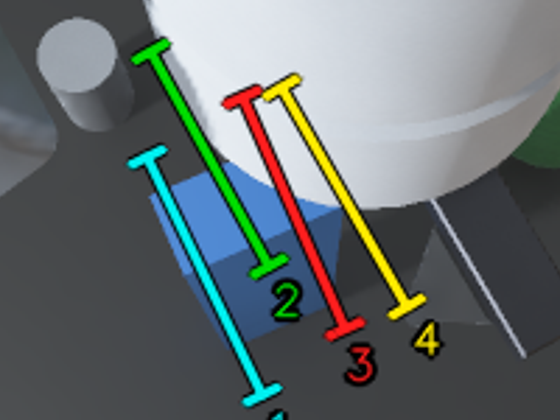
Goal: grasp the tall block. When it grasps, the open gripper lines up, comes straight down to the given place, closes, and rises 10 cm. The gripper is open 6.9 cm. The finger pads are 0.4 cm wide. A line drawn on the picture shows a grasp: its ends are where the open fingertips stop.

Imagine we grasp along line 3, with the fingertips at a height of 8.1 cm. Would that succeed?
Yes
